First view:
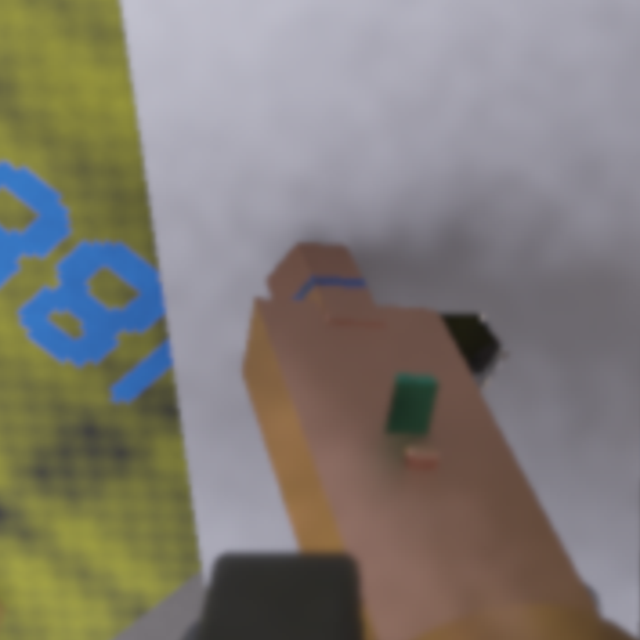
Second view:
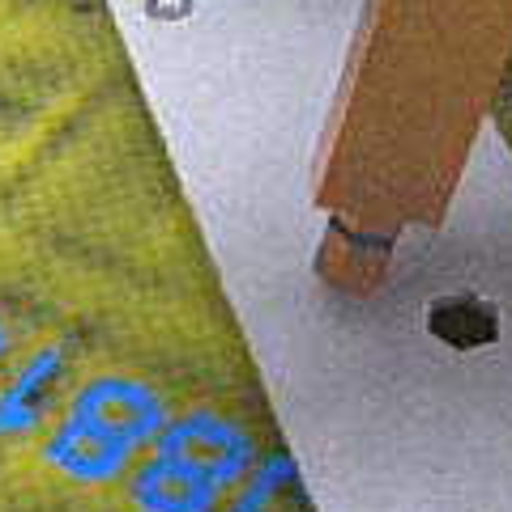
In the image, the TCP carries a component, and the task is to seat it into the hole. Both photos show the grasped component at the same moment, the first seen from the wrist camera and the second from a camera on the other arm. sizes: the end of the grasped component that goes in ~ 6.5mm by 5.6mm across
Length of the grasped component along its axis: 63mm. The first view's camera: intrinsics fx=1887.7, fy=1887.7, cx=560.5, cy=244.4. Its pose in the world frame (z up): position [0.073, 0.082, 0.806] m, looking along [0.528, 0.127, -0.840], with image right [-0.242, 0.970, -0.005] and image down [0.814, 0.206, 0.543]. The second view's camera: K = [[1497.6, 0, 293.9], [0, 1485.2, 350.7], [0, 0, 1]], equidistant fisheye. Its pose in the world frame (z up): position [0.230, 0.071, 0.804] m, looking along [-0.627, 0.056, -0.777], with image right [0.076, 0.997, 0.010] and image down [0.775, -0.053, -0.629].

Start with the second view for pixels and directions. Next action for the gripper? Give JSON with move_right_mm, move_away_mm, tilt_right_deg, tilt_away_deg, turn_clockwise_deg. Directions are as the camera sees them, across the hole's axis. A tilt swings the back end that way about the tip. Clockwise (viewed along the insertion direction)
{"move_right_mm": 10.7, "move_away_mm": -2.4, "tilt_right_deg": -13, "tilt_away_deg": -14, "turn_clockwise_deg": -14}

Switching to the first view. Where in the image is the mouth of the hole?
(453,353)

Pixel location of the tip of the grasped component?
(313,281)

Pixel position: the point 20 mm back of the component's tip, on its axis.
(381,439)

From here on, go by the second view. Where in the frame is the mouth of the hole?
(464,318)

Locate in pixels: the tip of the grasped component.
(346,276)

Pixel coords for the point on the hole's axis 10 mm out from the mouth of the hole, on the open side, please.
(475,241)

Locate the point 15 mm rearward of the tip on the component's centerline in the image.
(397,135)

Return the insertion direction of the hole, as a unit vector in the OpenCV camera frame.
[-0.01, 0.63, 0.78]

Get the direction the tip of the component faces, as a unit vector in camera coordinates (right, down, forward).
[-0.26, 0.75, 0.60]

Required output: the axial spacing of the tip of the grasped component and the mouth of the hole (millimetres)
1

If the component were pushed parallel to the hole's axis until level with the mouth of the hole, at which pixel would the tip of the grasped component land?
(345,286)

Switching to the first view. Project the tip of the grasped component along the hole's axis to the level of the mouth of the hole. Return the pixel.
(316,268)

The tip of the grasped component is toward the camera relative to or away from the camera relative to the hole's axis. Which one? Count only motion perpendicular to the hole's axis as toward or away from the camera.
Toward

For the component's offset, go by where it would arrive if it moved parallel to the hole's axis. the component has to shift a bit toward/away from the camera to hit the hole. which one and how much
away, 5 mm

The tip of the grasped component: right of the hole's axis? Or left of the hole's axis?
Left

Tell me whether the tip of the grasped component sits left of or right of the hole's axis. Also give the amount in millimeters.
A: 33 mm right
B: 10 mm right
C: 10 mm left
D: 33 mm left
C
